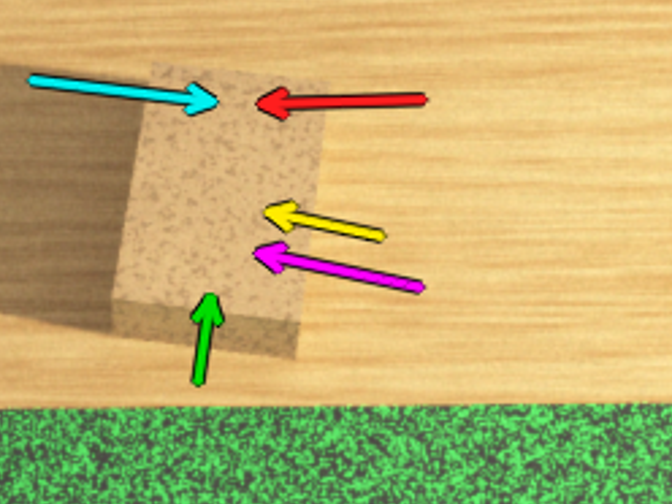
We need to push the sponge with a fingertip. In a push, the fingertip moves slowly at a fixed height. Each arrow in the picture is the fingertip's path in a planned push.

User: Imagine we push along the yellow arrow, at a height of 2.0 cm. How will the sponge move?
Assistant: It slides along with almost no turn.
